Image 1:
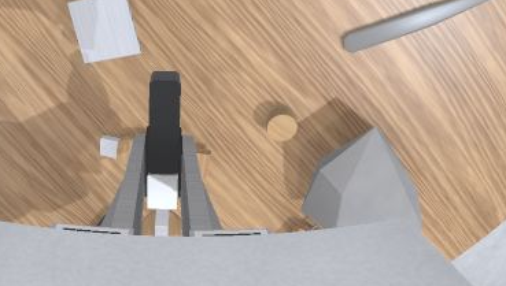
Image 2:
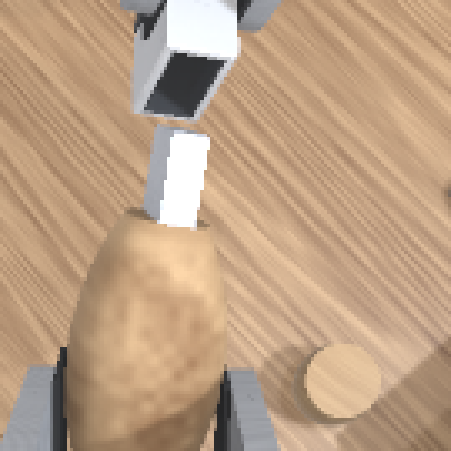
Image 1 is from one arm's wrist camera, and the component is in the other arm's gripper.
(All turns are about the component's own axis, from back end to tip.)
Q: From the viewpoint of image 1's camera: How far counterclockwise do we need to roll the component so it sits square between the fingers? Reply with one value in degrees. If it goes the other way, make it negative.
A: -9.9
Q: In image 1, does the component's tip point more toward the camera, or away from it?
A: Toward
